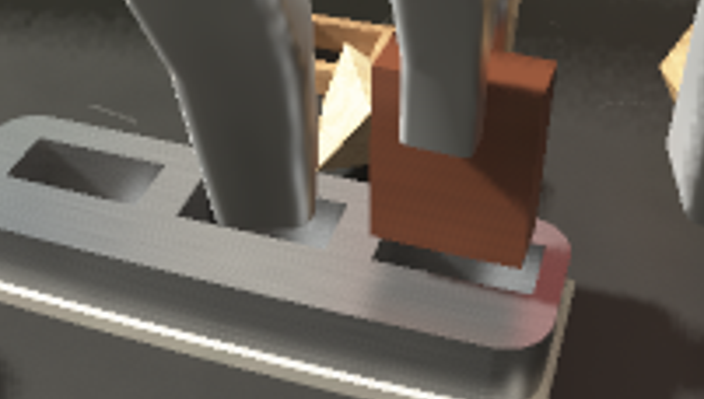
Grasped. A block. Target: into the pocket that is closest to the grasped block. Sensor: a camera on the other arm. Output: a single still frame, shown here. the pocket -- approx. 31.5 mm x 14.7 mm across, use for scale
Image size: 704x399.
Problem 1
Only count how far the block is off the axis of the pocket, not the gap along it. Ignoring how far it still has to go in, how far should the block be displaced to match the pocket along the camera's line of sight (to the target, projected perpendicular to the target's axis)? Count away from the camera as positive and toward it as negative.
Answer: +4 mm
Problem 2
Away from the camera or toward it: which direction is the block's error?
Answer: Toward the camera.
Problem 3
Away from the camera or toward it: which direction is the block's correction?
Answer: Away from the camera.
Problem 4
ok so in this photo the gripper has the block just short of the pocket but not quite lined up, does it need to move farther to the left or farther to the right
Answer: farther to the right
